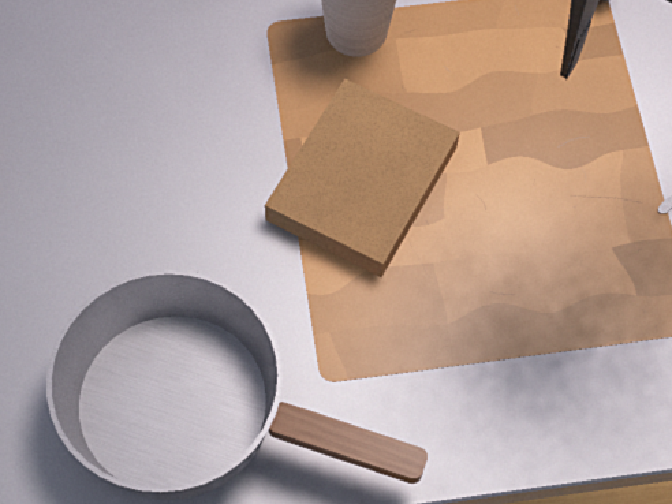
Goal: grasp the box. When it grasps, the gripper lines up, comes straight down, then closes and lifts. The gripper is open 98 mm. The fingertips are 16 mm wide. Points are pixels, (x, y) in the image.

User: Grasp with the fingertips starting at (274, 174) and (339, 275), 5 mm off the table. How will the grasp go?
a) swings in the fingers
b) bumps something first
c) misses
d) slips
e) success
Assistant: d
